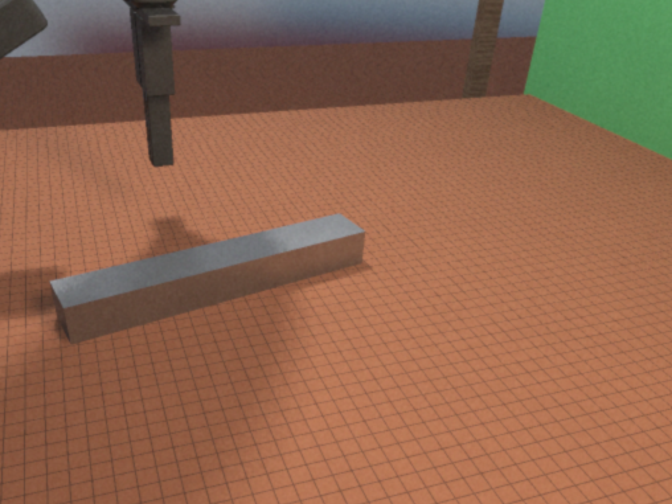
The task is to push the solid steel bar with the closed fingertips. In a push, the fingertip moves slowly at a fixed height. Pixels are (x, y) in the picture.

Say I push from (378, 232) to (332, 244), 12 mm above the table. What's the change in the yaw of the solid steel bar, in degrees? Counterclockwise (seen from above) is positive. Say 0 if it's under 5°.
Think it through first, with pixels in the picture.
In the picture, it goes mostly left.
The center of mass is at (220, 271).
The push's line passes through the center of mass.
Pushing left, through the center of mass, slides it with almost no turn.
Answer: 0
